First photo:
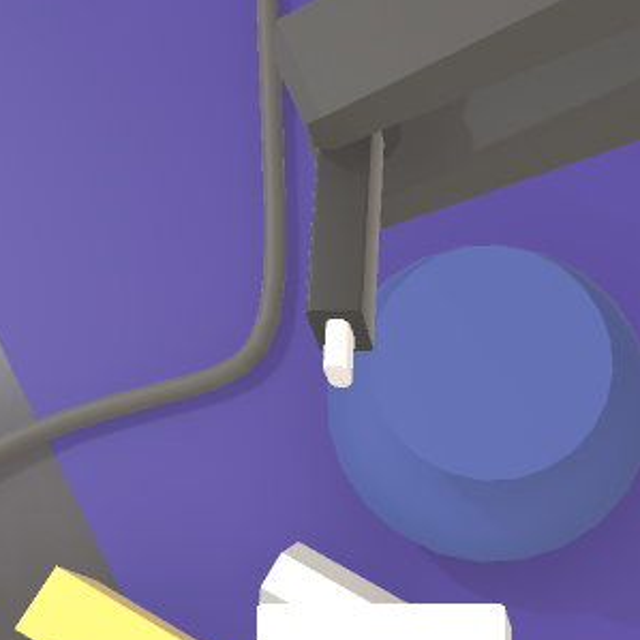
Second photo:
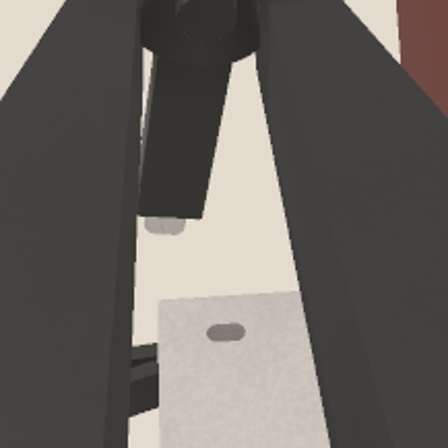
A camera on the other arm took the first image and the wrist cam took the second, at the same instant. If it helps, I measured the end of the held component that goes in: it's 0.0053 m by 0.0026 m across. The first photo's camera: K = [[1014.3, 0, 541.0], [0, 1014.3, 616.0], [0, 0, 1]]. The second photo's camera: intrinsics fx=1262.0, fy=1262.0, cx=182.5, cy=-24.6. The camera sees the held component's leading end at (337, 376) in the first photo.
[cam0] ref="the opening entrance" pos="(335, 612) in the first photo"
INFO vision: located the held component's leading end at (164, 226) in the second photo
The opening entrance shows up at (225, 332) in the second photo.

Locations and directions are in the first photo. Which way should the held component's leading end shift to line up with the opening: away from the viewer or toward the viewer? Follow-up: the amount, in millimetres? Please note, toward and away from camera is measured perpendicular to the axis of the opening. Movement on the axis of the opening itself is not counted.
6.9 mm away

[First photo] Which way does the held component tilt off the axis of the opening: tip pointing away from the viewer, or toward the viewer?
toward

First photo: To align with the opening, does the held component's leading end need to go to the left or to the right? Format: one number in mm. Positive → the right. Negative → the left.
+0.3

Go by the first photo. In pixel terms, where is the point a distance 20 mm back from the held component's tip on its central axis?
(347, 224)

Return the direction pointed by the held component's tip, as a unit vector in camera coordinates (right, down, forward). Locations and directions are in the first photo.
[0.00, 0.96, -0.28]

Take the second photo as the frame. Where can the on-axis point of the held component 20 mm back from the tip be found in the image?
(181, 119)

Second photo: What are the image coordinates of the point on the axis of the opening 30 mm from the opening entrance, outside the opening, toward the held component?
(215, 197)

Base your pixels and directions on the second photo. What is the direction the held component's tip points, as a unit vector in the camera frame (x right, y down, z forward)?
[-0.11, 0.76, 0.64]

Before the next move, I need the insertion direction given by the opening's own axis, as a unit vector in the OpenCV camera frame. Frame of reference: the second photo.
[0.07, 0.76, 0.65]

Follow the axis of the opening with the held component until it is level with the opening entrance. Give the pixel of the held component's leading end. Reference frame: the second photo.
(178, 342)

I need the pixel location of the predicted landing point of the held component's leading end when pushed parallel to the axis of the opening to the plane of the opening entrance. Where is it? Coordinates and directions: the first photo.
(332, 606)

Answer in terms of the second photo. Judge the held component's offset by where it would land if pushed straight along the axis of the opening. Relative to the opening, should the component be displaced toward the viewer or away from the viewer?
Away from the viewer

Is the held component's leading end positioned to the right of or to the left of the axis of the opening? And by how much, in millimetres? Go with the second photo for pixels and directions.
6.8 mm left
